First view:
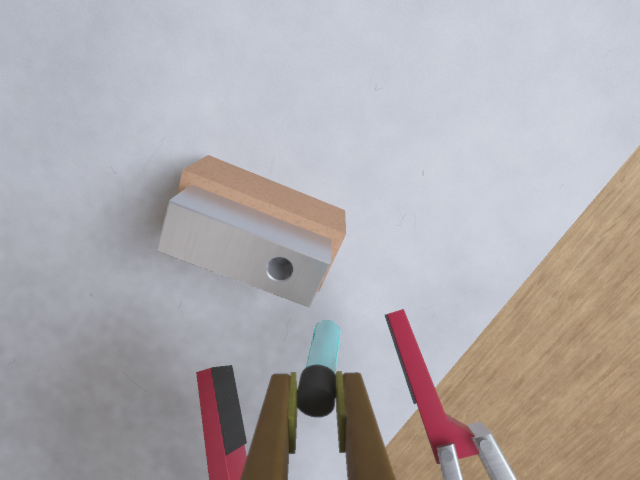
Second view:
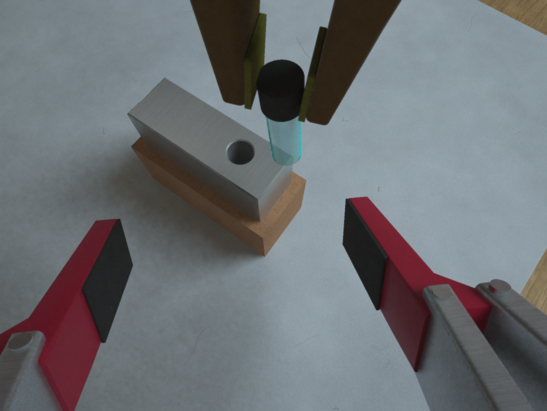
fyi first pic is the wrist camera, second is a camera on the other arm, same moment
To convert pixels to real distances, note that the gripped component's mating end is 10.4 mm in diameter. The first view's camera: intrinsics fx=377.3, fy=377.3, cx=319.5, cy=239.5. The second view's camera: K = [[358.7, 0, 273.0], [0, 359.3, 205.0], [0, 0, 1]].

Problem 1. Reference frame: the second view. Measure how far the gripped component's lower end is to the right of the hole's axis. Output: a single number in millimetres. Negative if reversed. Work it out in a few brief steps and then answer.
Tip at (286, 154), hole at (240, 151)
Gap along the axis ≈ 27.7 mm
Pushed straight in, it lands at (284, 187)
Its miss has a component of 41.8 px right
Scale that way ≈ 2.32 px/mm
Offset = 41.8 / 2.32 = 18.0 mm
So: +18.0
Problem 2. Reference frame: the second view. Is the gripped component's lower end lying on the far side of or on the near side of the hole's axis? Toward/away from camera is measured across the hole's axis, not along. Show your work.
The second view: tip at (286, 154), hole at (240, 151)
The first view: tip at (327, 329), hole at (279, 269)
Let g be the gap along the axis, d the offset away from the second view's camera, and s the offset to the right in the second view
s ≈ 18.0 mm
In the second view it looks -3.3 mm out along the axis: 0.51 g + 0.86 d - 0.1 s = -3.3
In the first view it looks 17.5 mm out along the axis: 0.49 g - 0.71 d - 0.5 s = 17.5
Solving: g = 27.7 mm, d = -18.2 mm
So: near side
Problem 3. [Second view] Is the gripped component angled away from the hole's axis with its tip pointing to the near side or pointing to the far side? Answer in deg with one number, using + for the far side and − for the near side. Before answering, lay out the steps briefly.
If it were straight, the gripped component would be seen about 30° from end-on
It's seen about 31° from end-on
Its back end leans 31 - 30 = 1° to the far side, so its tip points to the near side
So: -1
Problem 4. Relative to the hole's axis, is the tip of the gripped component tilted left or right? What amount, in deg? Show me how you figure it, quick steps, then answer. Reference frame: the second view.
Tip at (286, 154)
30 mm back along its center line: (281, 97)
If it were straight, that would be at (290, 98)
The difference has a component of 8.2 px left
At about 3.66 px/mm, that's 8.2 / 3.66 = 2.2 mm
Its back end leans asin(2.2 / 30) = 4° that way, so its tip points right
So: 4 deg right
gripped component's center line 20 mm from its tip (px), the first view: (321, 364)
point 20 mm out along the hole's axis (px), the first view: (272, 292)
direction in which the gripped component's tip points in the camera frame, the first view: [0.12, -0.39, 0.91]
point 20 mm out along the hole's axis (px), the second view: (235, 125)
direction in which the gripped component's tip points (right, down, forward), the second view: [0.08, 0.39, 0.92]
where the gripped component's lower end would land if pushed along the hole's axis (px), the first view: (329, 293)
